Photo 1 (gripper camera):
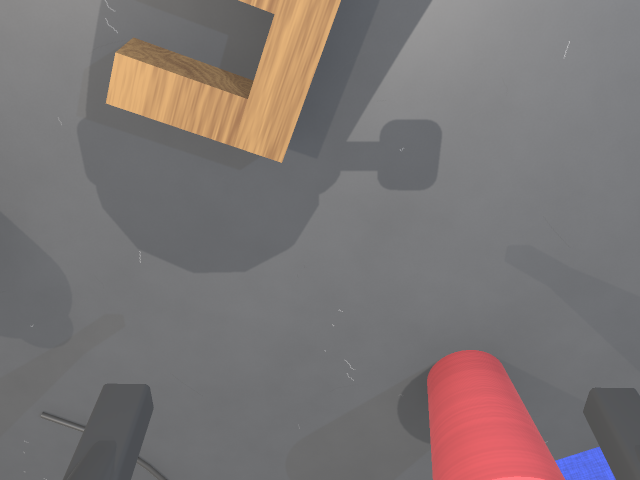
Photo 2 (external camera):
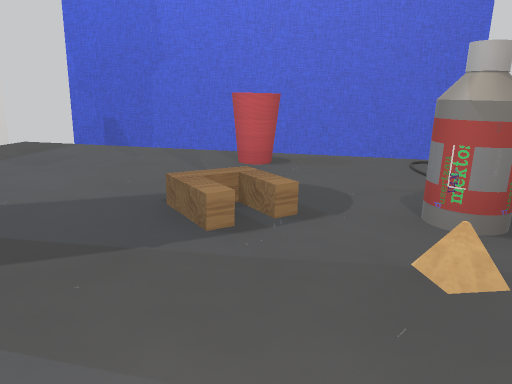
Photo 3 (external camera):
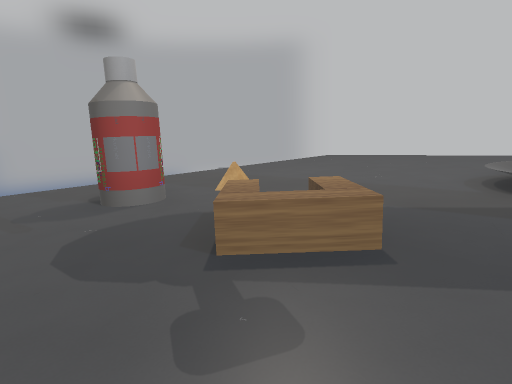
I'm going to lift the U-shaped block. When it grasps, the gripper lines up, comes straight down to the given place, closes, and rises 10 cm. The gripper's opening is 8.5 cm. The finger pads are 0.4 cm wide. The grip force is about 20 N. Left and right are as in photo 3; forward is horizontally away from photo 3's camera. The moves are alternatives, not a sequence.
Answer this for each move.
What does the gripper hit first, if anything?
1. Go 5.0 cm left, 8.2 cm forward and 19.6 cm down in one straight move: The U-shaped block
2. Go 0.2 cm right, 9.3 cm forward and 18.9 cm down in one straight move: The U-shaped block
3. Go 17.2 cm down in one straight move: The U-shaped block
